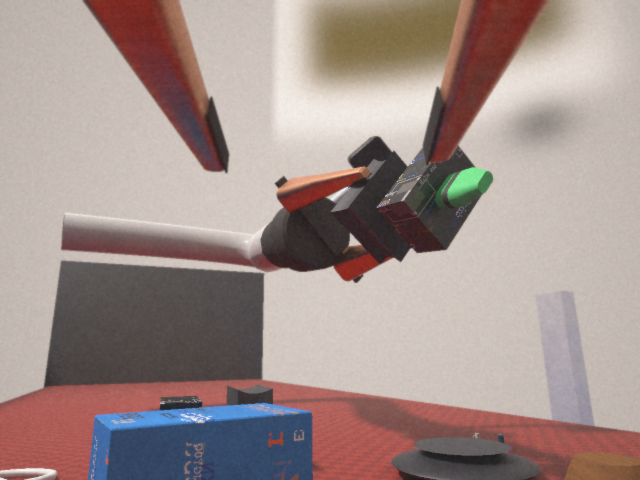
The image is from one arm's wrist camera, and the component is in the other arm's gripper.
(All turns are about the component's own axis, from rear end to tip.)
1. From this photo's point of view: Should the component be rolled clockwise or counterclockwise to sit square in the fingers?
clockwise
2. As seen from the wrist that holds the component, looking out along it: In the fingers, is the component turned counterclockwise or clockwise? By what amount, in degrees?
6.8 deg clockwise
